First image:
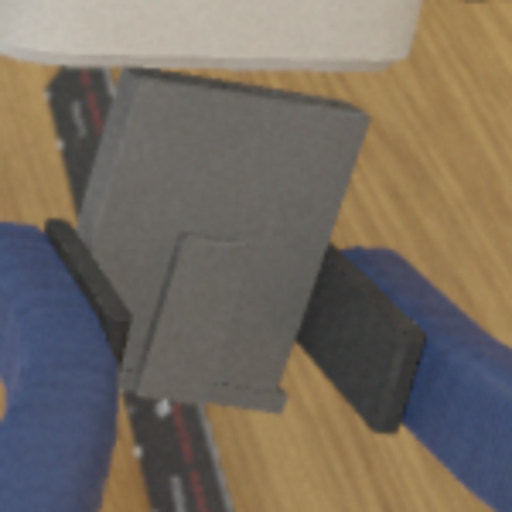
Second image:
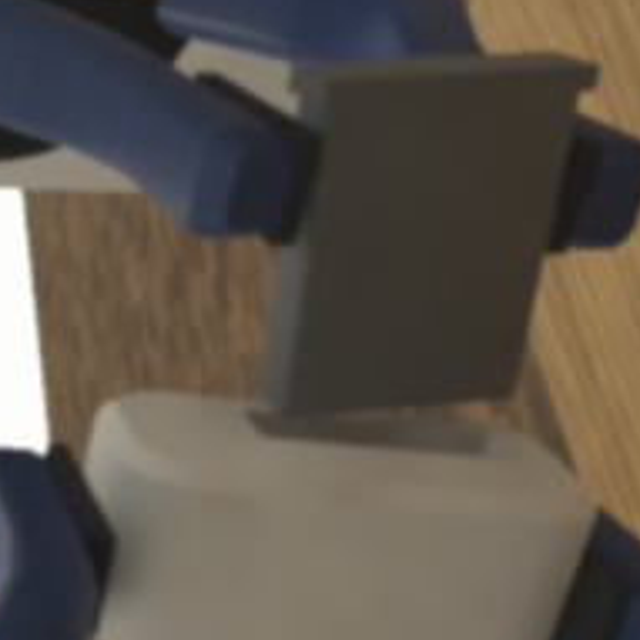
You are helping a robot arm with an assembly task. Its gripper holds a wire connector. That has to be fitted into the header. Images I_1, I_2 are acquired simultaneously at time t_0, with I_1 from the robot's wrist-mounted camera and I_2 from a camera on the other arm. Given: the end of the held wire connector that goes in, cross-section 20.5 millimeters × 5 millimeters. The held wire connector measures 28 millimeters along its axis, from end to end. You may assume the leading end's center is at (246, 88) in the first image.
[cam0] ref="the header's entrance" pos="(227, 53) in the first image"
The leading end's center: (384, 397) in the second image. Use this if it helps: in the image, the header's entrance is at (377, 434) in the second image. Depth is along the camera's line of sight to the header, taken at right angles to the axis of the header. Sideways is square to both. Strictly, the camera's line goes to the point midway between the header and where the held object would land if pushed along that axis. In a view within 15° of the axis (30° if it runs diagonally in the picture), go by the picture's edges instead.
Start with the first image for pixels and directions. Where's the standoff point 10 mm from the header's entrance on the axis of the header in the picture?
(205, 161)
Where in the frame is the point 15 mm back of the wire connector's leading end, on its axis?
(196, 248)
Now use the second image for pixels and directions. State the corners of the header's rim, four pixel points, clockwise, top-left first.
(241, 409), (488, 431), (519, 460), (261, 437)
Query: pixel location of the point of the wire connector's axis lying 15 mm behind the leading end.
(414, 229)
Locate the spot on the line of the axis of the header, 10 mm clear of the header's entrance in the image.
(409, 324)
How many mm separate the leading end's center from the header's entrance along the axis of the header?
2 mm
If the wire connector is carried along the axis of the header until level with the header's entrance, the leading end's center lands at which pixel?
(376, 423)
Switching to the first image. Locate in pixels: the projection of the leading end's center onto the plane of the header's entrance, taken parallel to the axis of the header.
(252, 61)
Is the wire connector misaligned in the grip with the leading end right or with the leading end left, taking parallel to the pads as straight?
Right
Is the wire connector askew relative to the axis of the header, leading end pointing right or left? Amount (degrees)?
5° right
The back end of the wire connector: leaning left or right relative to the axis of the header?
Left
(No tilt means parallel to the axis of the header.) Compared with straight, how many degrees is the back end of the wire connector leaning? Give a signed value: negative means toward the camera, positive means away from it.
-3°
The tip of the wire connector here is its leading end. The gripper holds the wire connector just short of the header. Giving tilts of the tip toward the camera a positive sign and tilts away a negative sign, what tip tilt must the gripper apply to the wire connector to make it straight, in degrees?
+3°
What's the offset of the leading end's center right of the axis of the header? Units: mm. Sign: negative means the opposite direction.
+2
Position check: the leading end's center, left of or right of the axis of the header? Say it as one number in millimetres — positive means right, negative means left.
+2
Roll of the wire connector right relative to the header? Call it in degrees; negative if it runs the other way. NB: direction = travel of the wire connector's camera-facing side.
-9
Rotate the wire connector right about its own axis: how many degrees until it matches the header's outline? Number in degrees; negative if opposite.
+9
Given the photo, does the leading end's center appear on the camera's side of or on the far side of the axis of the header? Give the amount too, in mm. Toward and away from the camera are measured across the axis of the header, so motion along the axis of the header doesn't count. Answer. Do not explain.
2 mm to the camera's side
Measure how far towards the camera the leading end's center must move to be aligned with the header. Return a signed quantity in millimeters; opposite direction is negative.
-2
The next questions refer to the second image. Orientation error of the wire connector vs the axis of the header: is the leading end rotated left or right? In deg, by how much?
5° right
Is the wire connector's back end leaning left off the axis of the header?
Yes
